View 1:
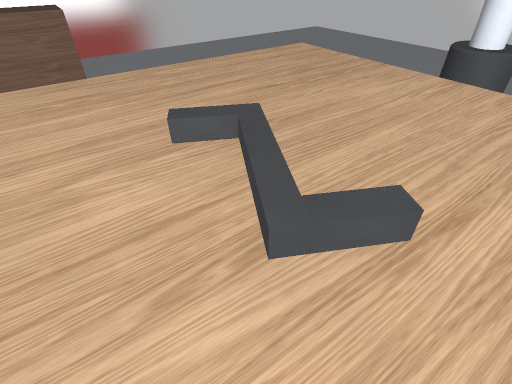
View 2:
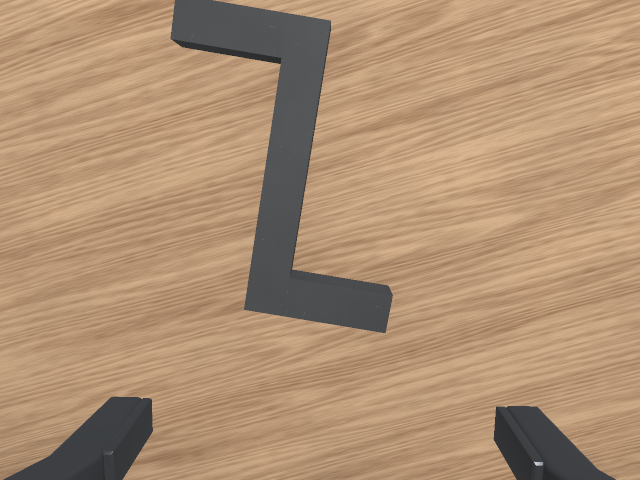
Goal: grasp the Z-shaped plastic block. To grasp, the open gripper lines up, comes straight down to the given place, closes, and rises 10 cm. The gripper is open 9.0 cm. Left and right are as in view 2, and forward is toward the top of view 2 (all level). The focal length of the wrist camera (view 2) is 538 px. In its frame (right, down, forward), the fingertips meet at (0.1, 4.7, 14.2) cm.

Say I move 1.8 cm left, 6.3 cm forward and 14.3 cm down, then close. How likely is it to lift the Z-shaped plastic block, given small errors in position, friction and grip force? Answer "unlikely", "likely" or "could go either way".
could go either way
